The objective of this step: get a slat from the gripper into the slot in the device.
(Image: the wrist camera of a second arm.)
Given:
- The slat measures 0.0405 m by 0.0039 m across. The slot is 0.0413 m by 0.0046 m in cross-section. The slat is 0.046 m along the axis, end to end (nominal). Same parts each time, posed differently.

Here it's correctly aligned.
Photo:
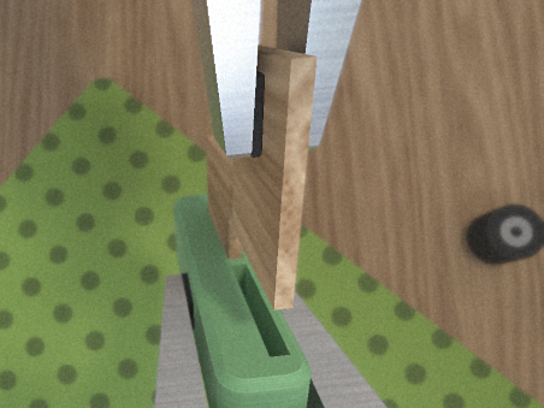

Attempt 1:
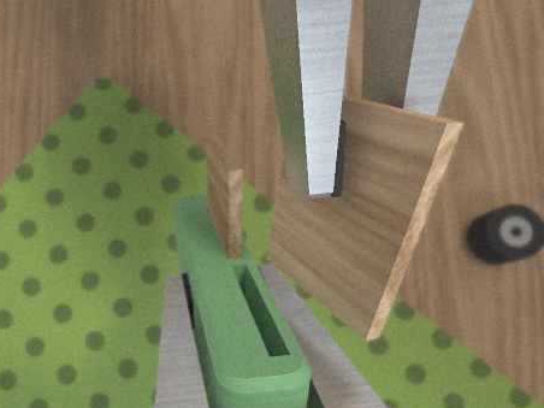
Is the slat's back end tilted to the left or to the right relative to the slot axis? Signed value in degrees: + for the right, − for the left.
6

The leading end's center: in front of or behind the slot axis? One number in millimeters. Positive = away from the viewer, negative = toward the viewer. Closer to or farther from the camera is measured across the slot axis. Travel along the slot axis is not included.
5

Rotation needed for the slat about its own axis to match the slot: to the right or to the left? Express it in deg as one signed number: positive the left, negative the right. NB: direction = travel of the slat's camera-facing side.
17

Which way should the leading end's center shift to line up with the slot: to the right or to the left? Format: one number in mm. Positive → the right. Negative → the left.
-14

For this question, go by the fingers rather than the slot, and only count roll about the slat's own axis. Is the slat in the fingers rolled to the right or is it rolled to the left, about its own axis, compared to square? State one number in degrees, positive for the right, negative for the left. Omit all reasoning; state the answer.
17

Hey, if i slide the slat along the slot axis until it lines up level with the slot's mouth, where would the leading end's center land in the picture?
(313, 296)

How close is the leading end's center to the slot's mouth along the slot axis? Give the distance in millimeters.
1 mm

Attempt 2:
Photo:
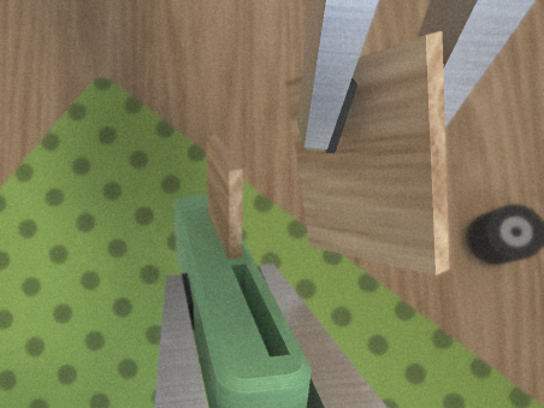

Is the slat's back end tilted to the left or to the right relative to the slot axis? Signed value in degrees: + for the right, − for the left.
-13

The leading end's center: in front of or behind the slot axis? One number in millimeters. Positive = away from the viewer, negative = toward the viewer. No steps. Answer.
14

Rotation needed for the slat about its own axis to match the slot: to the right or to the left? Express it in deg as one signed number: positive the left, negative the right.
19

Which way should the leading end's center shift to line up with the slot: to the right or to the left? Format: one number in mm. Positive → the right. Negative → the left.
-26

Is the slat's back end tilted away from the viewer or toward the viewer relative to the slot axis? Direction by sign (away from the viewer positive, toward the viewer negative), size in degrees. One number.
8

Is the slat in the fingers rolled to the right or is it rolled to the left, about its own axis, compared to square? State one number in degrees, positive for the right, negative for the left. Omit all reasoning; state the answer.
26

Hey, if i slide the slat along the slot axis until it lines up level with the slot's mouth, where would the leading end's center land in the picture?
(362, 285)

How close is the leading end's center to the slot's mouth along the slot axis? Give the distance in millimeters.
9 mm

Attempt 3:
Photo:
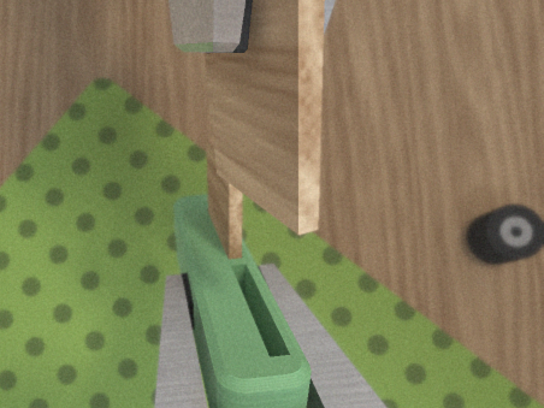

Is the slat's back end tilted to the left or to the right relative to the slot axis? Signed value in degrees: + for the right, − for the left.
-5

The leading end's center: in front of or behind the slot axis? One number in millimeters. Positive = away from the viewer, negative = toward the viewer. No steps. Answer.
-3

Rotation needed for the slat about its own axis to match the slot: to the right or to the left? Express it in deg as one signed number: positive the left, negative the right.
10

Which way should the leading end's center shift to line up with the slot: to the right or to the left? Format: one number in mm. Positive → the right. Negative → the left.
0

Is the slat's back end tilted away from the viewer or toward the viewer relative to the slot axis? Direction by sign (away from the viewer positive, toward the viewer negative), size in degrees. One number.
-1

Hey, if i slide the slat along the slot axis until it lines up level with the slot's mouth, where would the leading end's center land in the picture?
(254, 310)

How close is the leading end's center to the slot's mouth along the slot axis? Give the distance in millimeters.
30 mm

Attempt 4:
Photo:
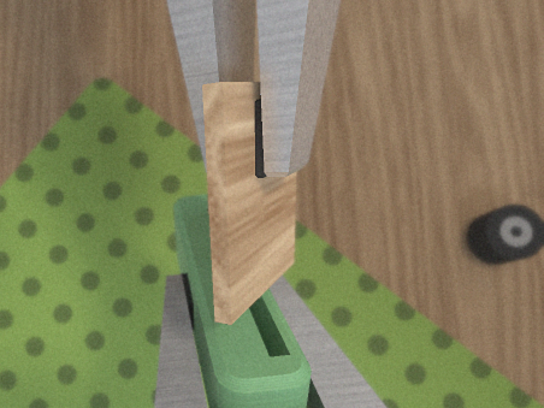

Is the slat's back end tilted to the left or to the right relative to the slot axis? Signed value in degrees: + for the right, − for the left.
-3

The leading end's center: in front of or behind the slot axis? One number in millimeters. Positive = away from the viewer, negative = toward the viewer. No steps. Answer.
-3

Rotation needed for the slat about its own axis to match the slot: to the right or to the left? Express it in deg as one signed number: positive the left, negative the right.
-37

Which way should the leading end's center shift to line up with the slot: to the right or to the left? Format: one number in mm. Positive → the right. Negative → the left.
-1

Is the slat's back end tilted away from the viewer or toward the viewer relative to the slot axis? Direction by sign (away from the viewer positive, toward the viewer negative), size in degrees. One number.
10

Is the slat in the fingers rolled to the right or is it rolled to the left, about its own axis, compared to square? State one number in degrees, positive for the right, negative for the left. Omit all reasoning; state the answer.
0

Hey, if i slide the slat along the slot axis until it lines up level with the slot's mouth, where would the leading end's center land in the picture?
(258, 311)

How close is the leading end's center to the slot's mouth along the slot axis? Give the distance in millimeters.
7 mm

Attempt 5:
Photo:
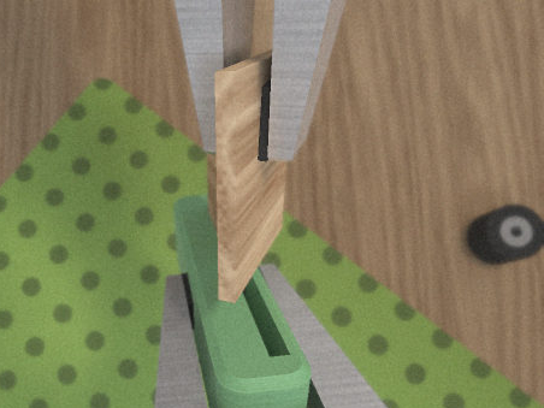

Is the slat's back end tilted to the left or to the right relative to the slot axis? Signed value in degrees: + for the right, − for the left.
0

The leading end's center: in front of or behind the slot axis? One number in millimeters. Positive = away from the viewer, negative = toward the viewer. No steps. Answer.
4

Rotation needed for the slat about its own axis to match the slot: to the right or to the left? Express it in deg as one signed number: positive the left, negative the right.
-31

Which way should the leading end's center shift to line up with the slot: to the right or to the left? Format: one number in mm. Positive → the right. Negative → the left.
1

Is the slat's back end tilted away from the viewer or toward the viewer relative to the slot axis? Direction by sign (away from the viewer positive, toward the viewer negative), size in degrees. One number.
0

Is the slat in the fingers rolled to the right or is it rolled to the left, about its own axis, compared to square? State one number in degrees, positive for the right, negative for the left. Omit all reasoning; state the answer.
0

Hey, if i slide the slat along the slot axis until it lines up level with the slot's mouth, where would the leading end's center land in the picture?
(253, 294)

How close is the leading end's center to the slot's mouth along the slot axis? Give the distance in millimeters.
11 mm

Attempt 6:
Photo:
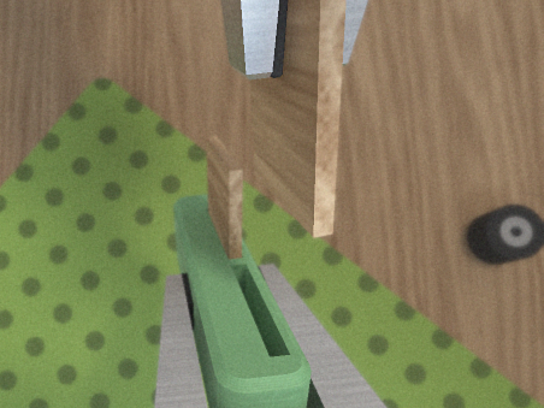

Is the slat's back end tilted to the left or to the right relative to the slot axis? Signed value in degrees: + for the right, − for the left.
-4

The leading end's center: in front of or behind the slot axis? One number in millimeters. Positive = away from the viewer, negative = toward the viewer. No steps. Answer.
6

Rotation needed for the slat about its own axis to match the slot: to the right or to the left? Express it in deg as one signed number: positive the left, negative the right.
2

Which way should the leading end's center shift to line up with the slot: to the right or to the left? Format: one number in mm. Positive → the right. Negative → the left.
-6

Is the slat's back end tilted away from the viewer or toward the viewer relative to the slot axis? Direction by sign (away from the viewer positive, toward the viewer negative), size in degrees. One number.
-1

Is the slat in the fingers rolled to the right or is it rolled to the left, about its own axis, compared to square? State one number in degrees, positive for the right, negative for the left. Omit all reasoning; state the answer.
0

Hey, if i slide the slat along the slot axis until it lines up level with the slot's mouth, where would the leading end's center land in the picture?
(279, 292)

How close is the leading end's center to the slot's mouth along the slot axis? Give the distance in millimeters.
26 mm

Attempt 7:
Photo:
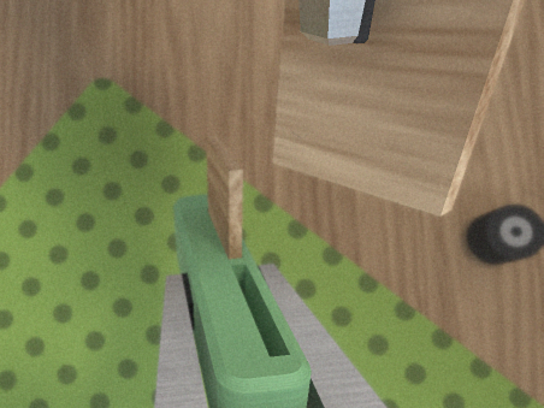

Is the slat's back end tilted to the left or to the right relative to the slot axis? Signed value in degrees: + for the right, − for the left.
1

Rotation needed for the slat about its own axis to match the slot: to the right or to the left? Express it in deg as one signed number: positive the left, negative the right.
31

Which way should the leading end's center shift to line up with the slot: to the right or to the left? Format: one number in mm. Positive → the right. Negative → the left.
-18

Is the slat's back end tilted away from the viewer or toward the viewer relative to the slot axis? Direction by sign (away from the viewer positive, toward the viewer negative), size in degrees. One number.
-3

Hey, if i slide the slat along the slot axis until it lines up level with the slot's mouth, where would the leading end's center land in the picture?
(330, 301)

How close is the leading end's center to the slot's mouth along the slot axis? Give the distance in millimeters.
31 mm
